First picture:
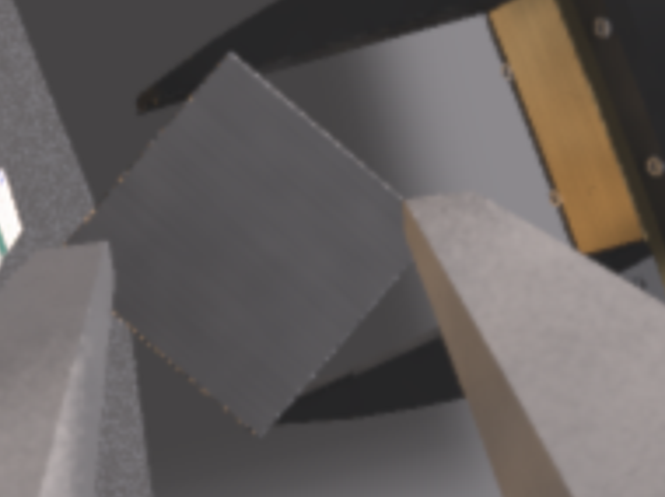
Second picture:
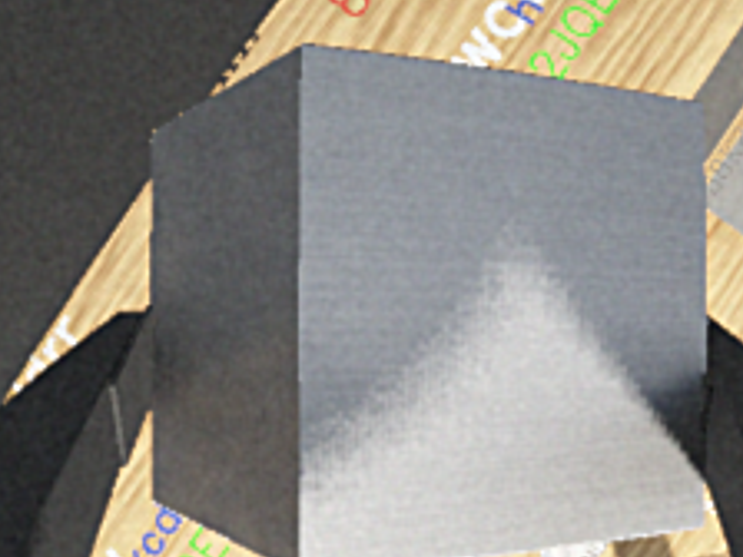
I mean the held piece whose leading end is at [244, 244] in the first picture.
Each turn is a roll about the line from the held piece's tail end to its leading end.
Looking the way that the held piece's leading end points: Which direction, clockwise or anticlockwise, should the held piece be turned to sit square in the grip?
Anticlockwise
